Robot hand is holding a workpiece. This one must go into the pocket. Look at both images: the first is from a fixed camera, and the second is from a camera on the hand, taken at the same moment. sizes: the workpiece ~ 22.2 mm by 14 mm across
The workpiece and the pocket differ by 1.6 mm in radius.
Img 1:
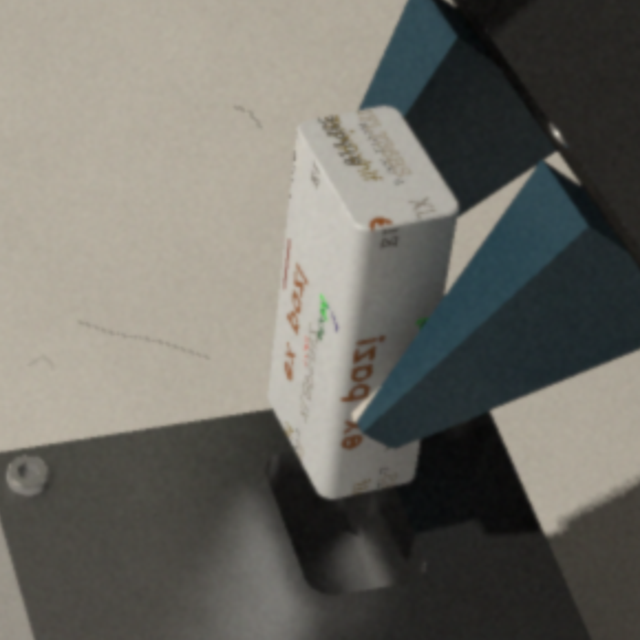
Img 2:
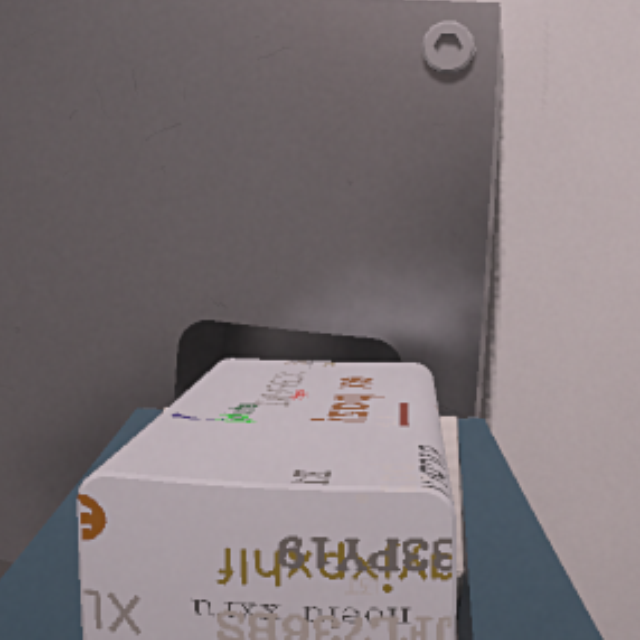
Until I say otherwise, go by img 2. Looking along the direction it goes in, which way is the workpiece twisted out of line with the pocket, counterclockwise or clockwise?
It's twisted 3.9° counterclockwise out of line.
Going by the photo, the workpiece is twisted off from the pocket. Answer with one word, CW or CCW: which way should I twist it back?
CW
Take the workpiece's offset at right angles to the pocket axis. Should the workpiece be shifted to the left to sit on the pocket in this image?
Yes
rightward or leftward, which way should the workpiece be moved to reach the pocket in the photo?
leftward
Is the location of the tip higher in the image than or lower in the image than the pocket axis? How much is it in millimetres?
0.2 mm lower
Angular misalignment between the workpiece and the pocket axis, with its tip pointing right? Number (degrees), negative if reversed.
-5.6
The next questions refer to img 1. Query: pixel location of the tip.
(340, 436)
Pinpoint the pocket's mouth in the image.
(344, 516)
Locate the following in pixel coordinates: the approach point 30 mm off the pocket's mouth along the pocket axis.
(373, 375)
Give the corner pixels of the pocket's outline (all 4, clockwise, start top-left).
(259, 456), (375, 437), (432, 578), (311, 599)
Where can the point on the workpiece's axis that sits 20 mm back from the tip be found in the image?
(354, 328)
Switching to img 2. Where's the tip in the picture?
(322, 427)
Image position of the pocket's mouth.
(285, 403)
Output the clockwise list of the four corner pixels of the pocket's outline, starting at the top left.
(180, 315), (405, 340), (394, 488), (170, 459)
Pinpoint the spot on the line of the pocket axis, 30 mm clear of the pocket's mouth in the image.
(213, 464)
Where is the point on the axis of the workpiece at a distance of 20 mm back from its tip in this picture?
(304, 476)
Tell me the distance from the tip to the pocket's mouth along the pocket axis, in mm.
10.5
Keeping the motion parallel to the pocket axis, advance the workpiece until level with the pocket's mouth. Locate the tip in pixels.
(338, 408)
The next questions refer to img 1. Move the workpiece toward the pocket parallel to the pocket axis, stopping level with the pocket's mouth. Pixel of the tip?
(330, 483)
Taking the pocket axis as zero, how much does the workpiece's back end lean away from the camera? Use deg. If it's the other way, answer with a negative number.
5.0
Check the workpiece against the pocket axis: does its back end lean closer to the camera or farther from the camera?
Farther
